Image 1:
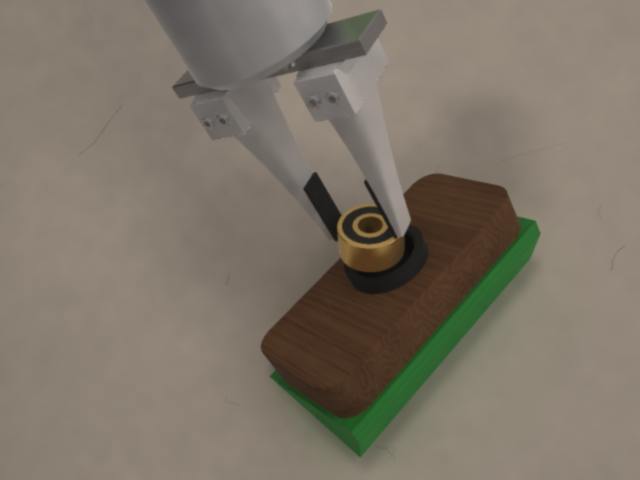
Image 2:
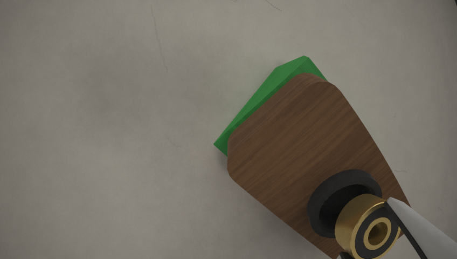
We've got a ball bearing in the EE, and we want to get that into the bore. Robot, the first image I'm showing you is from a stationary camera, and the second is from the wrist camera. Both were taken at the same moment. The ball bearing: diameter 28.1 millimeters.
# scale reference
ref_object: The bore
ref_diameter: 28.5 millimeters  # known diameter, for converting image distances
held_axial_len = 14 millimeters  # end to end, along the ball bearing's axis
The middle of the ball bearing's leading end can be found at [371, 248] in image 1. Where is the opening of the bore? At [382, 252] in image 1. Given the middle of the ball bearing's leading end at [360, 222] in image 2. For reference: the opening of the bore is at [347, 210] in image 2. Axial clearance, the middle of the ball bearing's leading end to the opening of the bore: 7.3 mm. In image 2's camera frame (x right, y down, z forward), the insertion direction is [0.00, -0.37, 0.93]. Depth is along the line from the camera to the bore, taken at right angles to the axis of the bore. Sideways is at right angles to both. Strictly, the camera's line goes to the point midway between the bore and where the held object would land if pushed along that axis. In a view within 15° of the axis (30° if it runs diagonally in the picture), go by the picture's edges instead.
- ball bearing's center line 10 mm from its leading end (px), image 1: [370, 231]
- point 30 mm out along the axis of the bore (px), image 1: [354, 201]
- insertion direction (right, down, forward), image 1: [0.44, 0.71, 0.54]
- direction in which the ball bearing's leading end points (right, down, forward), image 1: [0.09, 0.73, 0.67]
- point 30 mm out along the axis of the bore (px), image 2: [373, 258]
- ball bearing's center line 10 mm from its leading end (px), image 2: [373, 230]
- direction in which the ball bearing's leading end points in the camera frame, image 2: [-0.07, -0.01, 1.00]
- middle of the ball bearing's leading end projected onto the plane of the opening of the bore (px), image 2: [355, 212]
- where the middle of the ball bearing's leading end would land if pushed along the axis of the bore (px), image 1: [378, 260]
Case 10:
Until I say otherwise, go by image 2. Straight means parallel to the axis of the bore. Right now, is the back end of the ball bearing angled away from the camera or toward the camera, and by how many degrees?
Toward the camera, 15 degrees
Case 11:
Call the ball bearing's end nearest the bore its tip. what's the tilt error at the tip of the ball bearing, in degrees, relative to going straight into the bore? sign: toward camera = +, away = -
-15°
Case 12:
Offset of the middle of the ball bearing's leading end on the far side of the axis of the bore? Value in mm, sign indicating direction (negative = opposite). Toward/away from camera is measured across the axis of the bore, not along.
4.6
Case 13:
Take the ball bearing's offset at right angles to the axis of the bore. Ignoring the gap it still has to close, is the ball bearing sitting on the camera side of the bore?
No
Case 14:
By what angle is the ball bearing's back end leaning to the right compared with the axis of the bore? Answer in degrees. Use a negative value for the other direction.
16
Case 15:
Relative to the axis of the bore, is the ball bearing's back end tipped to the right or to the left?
right
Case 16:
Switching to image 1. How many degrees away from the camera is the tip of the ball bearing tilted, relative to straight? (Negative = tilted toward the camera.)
11°
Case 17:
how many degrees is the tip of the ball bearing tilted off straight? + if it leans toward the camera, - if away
-11°
